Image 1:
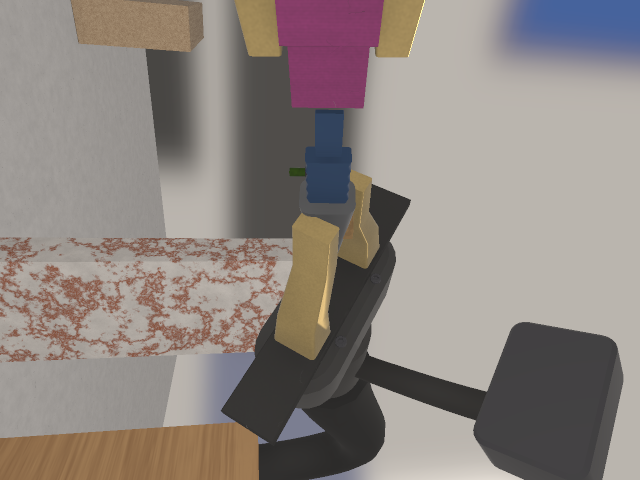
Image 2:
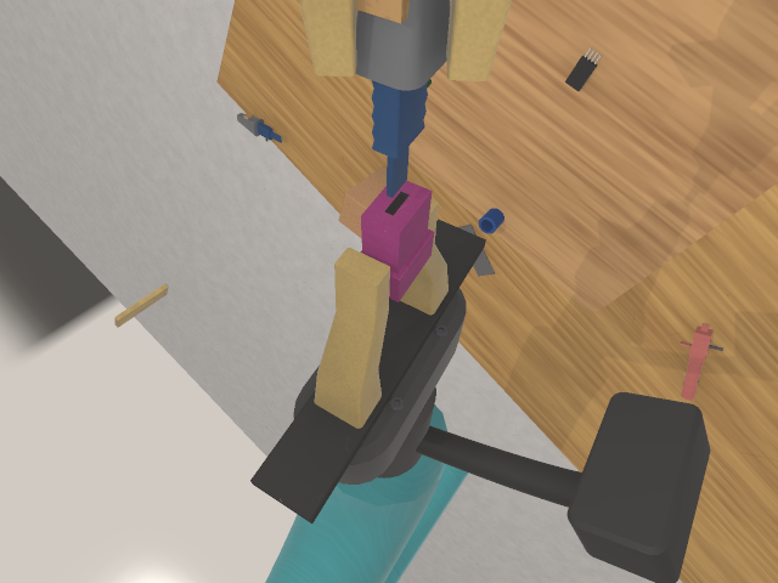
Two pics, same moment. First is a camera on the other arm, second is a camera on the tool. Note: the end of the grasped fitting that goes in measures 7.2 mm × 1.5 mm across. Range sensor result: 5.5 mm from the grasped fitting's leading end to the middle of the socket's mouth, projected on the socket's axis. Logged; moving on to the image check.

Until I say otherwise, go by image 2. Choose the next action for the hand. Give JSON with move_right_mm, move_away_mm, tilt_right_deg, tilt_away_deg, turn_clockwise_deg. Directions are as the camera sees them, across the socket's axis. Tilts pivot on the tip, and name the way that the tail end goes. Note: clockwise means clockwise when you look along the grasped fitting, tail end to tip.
{"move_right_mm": 0.2, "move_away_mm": 0.4, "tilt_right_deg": 0, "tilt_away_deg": 0, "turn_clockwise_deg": 0}

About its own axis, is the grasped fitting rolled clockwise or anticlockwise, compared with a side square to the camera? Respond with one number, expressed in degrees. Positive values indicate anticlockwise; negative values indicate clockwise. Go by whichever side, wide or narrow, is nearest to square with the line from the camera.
-28

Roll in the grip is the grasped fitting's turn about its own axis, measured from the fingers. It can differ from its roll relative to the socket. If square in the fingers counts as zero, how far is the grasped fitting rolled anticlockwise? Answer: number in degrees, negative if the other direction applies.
-28
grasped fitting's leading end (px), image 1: (329, 111)
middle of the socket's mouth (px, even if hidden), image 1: (327, 93)
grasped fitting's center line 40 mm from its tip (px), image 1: (327, 210)
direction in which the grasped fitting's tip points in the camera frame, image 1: [0.00, -0.56, -0.83]
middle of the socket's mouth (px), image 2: (397, 203)
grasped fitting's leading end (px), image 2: (396, 188)
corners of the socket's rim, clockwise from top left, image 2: (400, 191), (409, 194), (393, 215), (384, 211)
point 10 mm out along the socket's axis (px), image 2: (398, 172)
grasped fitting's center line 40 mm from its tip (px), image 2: (404, 17)
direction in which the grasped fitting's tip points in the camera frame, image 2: [-0.02, 0.57, 0.82]
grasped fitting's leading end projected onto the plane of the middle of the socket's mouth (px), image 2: (396, 204)
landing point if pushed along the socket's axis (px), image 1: (329, 93)

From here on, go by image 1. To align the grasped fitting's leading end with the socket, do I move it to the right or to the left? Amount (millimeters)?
left, 0.5 mm
